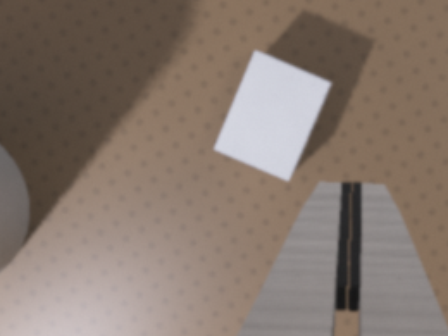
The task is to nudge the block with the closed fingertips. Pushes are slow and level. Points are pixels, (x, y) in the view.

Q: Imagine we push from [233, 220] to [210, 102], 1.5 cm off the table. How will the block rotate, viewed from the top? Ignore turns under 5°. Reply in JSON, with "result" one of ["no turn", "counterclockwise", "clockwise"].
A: {"result": "clockwise"}
